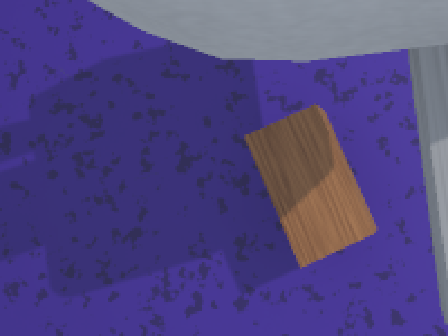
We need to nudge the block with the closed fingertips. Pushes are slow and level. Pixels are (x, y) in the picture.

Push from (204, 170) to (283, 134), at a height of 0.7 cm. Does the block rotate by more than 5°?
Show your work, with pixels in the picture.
In the picture, it goes mostly right.
The center of mass is at (313, 184).
The push's line passes above the center of mass.
Pushing right, above the center of mass, turns it clockwise.
Answer: Yes.
